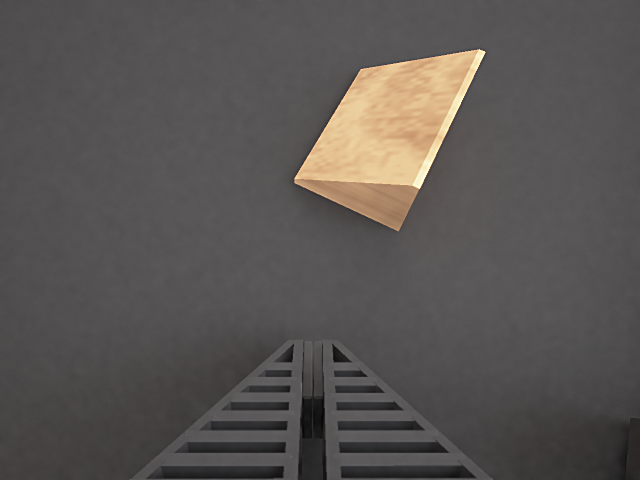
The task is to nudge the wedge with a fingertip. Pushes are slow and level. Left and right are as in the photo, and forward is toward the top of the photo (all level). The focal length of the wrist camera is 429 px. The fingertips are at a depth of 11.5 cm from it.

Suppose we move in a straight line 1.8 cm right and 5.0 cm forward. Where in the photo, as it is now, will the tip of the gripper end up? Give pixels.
(371, 192)

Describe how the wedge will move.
It slides along with almost no turn.
